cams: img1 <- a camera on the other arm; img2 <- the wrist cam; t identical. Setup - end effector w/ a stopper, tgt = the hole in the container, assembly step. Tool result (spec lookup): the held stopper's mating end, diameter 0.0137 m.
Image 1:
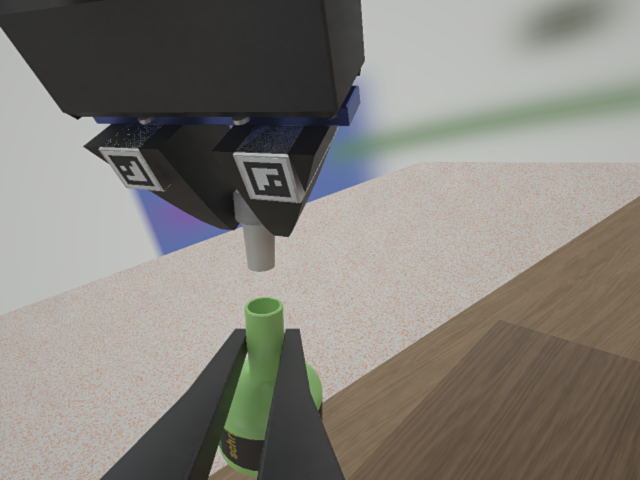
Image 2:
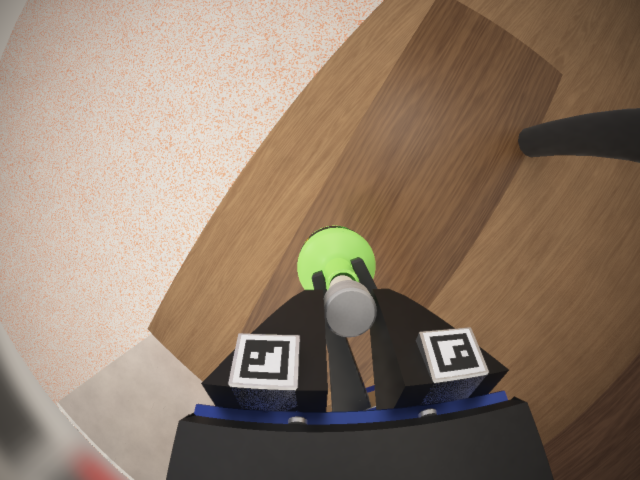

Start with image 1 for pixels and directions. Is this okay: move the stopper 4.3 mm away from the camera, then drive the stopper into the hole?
No. That move goes the wrong way. Shift the stopper 4.3 mm toward the camera. Then guide it straight in.
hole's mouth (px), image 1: (263, 305)
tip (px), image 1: (261, 266)
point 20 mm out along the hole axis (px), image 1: (261, 265)
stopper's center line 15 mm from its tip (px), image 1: (259, 234)
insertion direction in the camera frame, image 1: [0.00, 0.94, 0.34]
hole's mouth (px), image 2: (343, 285)
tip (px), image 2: (342, 288)
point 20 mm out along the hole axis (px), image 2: (347, 297)
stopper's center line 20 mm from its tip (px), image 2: (346, 301)
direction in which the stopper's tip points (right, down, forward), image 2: [-0.02, -0.12, 0.99]
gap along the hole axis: 17.6 mm
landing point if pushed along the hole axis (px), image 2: (339, 278)
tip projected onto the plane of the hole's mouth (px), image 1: (263, 301)
